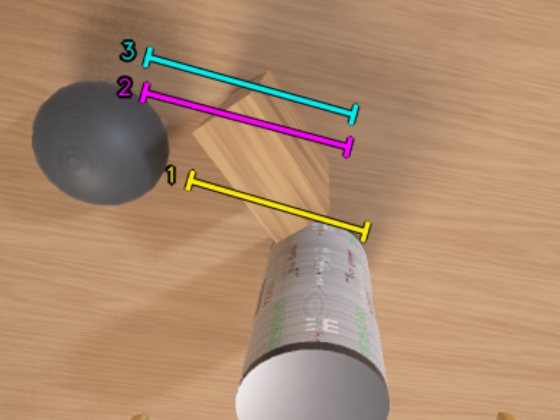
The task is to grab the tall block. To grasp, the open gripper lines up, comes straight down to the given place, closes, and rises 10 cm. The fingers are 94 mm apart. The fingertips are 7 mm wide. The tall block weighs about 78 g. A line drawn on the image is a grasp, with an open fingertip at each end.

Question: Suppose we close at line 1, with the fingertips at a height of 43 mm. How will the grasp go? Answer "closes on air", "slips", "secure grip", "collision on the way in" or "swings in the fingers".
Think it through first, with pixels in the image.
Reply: Open fingertips: [190, 180] and [365, 231]
Way in: clear.
The fingers overlap it by 31 mm from their tips.
They meet a corner or a slope.
That's too steep for friction to hold.
Answer: slips
